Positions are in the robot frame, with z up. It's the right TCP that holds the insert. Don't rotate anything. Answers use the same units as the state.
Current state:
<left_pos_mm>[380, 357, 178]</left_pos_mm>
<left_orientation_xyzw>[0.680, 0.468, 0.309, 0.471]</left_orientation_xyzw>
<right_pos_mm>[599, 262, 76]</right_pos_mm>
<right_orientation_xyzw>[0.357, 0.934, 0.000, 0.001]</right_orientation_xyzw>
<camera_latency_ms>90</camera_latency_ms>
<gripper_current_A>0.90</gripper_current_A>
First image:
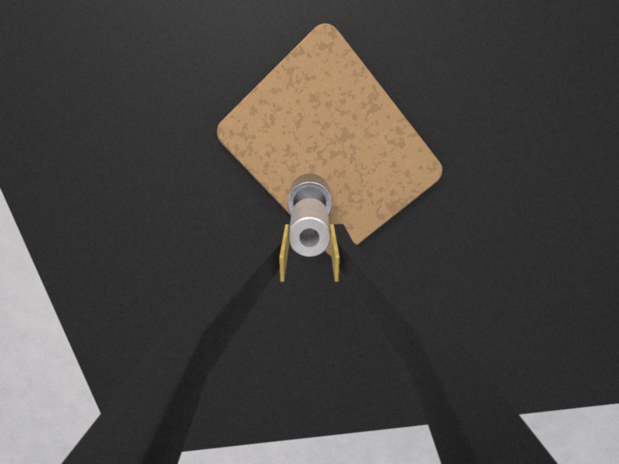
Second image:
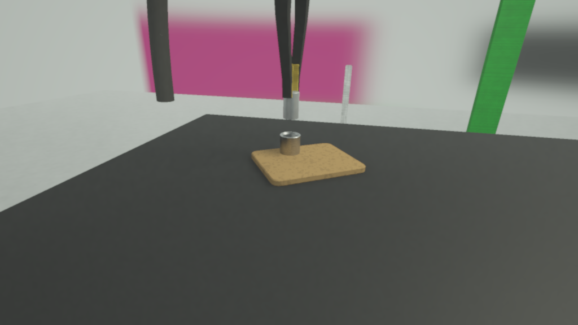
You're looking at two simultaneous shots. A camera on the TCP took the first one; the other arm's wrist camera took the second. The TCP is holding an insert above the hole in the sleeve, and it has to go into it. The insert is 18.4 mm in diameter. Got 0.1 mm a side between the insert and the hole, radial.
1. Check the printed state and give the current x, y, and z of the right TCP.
[599, 262, 76]
